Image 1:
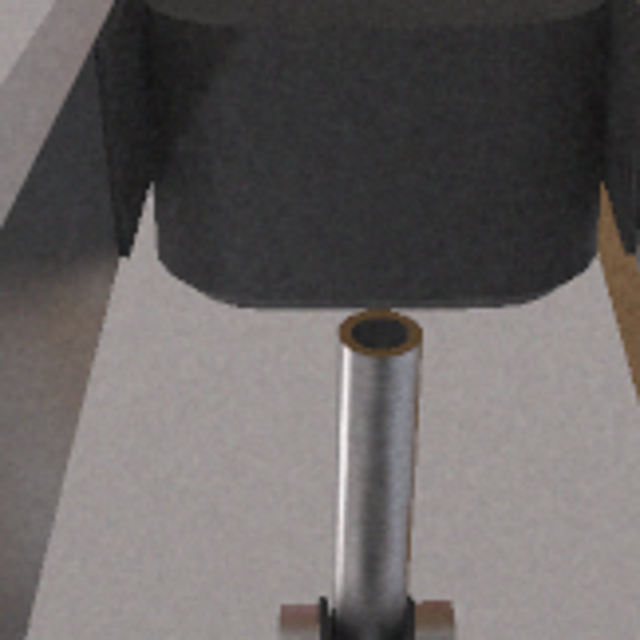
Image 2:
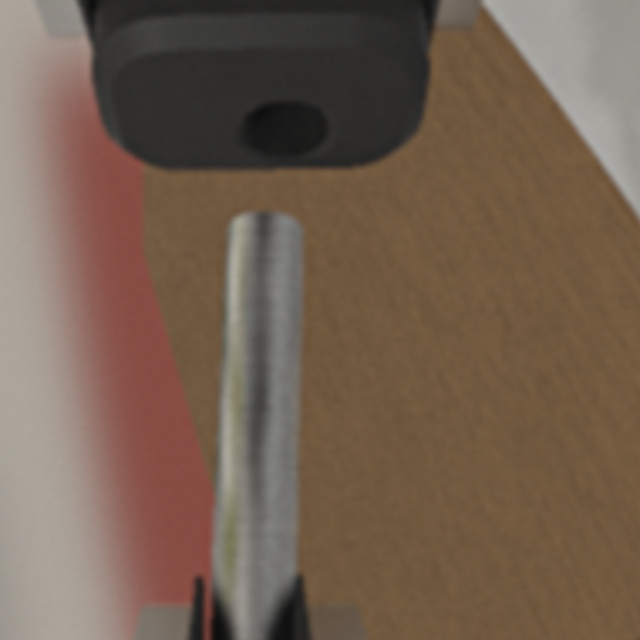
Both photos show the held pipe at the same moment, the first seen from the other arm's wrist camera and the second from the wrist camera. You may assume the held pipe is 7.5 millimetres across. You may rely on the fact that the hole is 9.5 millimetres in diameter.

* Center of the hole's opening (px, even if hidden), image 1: [406, 230]
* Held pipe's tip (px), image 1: [380, 333]
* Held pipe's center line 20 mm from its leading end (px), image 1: [374, 496]
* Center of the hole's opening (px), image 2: [285, 133]
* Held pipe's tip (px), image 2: [265, 231]
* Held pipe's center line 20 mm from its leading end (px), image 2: [259, 420]
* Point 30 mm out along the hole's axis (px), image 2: [290, 397]
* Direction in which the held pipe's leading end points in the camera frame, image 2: [0.04, -0.93, 0.38]
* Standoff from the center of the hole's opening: 11 mm
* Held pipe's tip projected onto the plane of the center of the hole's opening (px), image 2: [264, 141]
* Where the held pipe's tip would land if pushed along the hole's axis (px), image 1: [379, 222]
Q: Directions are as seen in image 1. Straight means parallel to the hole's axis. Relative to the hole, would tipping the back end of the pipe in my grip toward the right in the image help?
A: Yes
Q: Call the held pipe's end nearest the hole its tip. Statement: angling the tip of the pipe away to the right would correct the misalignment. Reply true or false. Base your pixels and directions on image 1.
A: false
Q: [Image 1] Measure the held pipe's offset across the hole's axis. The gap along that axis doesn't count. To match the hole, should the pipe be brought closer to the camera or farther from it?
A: Closer
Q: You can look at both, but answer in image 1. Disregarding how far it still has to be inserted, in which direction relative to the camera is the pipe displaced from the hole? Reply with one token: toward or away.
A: away
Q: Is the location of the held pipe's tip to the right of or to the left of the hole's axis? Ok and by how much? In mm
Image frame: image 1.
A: 2 mm left
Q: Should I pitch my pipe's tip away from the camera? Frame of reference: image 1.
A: Yes.
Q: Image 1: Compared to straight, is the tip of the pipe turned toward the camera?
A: Yes
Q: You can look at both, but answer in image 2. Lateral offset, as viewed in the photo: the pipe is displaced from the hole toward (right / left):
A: Left
